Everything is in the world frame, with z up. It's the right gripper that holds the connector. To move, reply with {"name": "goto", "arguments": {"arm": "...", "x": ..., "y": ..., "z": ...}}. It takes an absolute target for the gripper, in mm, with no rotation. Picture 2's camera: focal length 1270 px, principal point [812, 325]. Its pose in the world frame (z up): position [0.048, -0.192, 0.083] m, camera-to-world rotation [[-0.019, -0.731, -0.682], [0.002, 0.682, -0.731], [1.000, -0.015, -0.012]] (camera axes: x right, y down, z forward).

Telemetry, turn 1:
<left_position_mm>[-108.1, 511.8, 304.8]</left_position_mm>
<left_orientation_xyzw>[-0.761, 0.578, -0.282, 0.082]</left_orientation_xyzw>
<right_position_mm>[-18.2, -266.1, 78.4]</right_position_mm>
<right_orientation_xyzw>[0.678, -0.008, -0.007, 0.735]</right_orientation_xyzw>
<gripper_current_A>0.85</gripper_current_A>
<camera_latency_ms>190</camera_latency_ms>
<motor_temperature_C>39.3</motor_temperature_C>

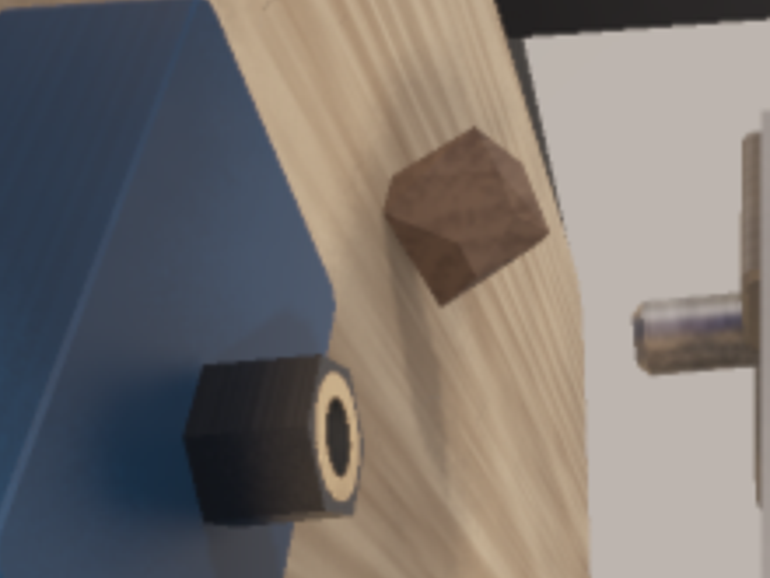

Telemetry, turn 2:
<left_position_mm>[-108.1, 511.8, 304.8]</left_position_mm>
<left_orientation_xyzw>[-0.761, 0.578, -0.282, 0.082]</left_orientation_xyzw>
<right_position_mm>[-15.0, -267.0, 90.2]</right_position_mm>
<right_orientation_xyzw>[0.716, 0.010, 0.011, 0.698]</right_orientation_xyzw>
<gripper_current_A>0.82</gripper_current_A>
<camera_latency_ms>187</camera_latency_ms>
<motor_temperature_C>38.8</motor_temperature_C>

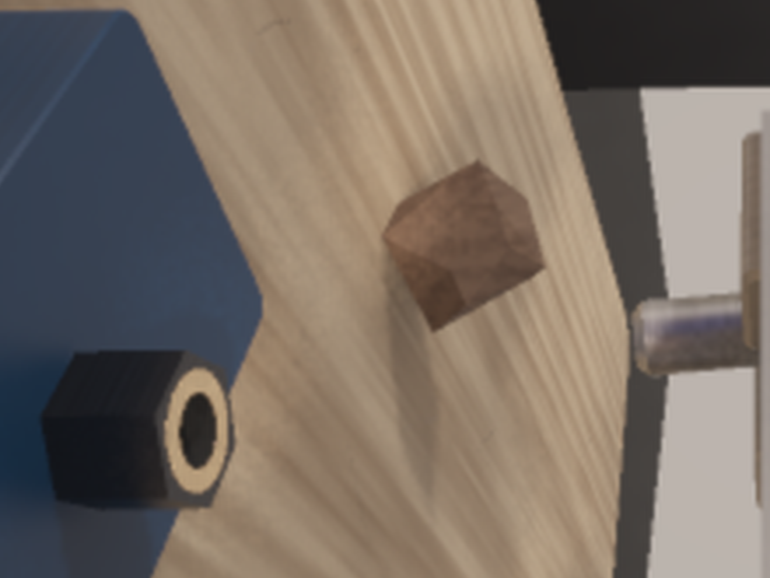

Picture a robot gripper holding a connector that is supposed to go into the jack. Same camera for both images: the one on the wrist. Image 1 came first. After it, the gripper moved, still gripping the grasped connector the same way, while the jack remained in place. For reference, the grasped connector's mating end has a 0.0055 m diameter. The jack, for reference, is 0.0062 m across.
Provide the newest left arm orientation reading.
[-0.761, 0.578, -0.282, 0.082]
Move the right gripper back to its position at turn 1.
{"name": "goto", "arguments": {"arm": "right", "x": -18.2, "y": -266.1, "z": 78.4}}
